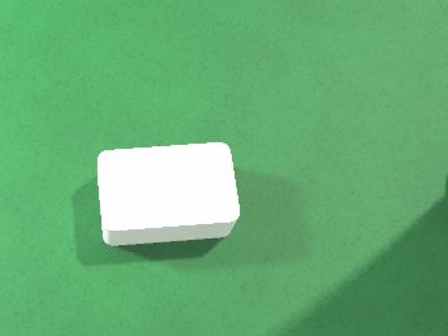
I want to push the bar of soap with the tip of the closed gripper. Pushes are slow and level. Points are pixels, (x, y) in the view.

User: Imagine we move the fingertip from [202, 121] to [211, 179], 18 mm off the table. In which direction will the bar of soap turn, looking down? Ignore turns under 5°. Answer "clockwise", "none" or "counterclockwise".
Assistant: clockwise
